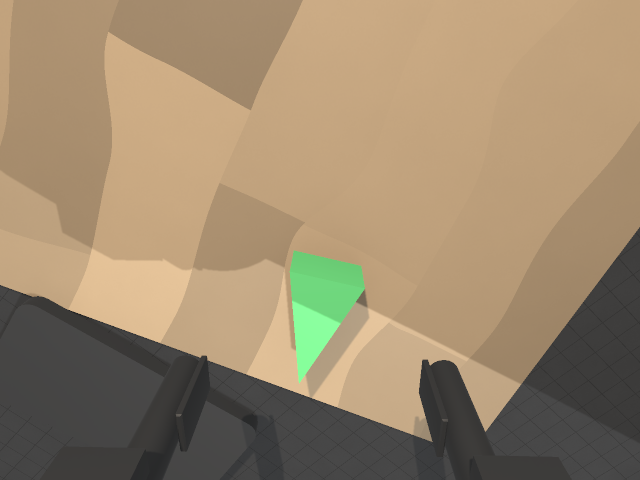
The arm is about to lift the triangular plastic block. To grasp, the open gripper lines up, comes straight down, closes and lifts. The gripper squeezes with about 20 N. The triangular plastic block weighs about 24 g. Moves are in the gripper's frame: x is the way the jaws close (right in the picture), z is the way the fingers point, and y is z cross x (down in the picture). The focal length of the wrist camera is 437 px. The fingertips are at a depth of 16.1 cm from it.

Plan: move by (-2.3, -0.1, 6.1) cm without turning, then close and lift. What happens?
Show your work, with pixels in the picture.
Open fingertips: (195, 290) and (351, 292)
Their height above the table: 1.0 cm
Way in: a finger hits the triangular plastic block at (356, 294).
Answer: A finger hits the triangular plastic block on the way in.

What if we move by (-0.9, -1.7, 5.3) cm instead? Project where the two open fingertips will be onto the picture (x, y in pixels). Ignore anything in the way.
(215, 269) and (381, 272)

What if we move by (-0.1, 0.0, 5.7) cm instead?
(236, 297) and (395, 300)
